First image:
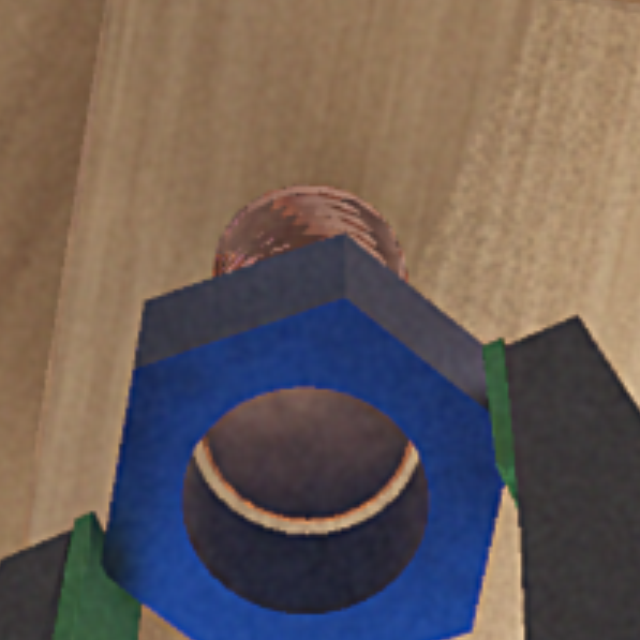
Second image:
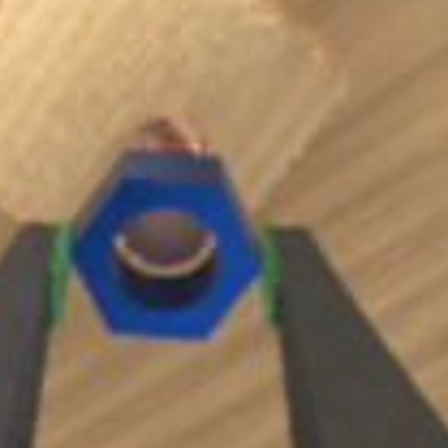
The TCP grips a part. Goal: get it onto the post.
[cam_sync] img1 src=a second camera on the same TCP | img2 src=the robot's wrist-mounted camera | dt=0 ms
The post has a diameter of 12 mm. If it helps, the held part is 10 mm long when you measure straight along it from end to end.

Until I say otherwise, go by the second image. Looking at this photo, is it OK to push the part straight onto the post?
Yes. It's lined up and straight, so slide it straight on.
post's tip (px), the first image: (307,426)
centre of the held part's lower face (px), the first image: (306,426)
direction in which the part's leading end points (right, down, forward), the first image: [0.01, -0.39, 0.92]
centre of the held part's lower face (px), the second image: (165,226)
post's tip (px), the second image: (165,225)
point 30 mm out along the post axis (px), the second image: (163,340)
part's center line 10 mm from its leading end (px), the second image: (165,261)
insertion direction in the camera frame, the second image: [0.01, -0.39, 0.92]
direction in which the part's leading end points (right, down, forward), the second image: [0.01, -0.39, 0.92]
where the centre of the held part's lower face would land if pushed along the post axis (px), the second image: (165,226)
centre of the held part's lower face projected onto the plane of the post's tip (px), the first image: (306,424)
